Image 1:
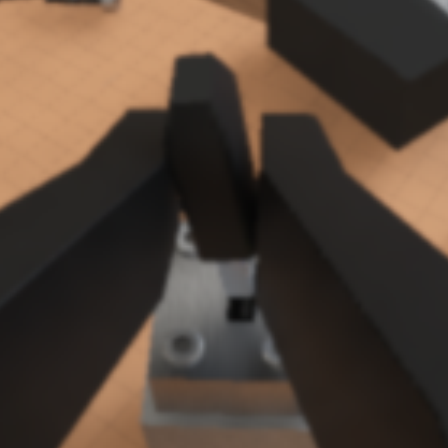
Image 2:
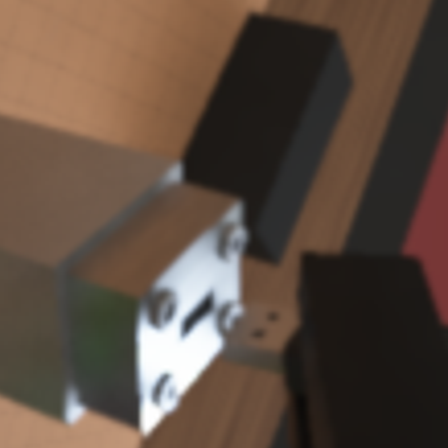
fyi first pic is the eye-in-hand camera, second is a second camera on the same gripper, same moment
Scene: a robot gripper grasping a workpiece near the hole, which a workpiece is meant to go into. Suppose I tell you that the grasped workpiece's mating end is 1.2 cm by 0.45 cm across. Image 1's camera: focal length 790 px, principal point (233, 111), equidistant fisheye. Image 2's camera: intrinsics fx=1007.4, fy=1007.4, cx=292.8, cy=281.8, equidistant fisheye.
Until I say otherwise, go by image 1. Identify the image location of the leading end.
(240, 267)

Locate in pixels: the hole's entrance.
(241, 291)

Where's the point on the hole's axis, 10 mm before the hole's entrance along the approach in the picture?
(240, 258)

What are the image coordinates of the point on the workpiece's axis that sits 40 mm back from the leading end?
(195, 90)

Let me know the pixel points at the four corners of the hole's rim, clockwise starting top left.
(228, 262), (256, 262), (255, 322), (225, 321)

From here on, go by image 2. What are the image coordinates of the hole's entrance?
(196, 315)

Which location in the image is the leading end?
(236, 330)

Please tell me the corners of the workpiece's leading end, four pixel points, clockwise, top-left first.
(251, 300), (253, 322), (220, 360), (218, 338)

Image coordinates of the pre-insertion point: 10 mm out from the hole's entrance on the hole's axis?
(249, 333)

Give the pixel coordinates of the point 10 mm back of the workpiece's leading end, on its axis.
(290, 341)

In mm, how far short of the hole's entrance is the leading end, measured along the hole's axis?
8 mm

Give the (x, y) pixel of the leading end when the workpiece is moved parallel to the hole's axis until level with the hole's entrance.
(195, 316)

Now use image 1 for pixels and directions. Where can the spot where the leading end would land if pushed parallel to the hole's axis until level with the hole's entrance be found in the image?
(241, 292)

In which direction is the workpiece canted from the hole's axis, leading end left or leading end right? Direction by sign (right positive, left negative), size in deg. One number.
8

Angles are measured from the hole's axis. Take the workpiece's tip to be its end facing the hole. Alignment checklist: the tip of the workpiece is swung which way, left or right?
right

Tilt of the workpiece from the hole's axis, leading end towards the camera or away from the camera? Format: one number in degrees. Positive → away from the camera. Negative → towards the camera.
0

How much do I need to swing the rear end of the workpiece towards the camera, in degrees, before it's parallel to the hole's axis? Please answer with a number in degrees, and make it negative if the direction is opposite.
0

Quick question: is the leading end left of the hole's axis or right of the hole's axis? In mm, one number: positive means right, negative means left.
0

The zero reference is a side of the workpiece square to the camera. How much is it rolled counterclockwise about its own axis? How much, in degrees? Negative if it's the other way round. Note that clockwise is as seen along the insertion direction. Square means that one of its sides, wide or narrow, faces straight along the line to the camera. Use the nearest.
-14

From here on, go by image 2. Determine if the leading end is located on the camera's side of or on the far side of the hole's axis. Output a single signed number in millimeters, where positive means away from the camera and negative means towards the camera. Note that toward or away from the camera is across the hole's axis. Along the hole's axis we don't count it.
0

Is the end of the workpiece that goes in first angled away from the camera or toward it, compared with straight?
away

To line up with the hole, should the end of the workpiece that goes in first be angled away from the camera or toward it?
toward
